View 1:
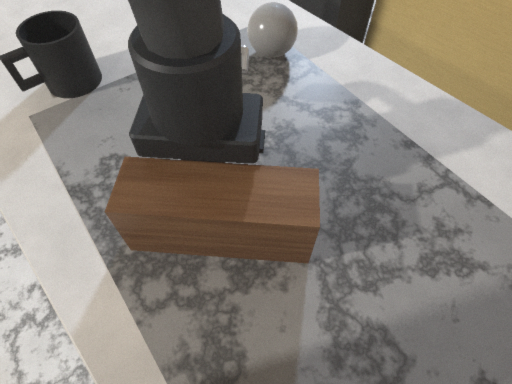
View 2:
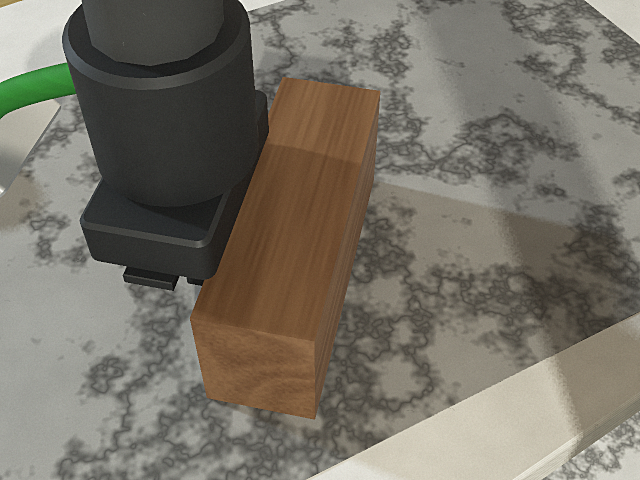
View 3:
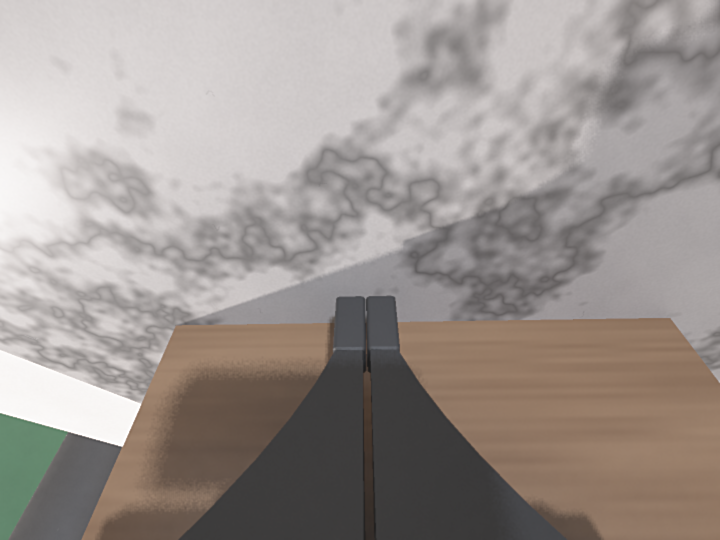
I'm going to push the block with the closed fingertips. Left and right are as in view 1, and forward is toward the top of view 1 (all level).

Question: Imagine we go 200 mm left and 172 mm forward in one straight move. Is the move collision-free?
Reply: No
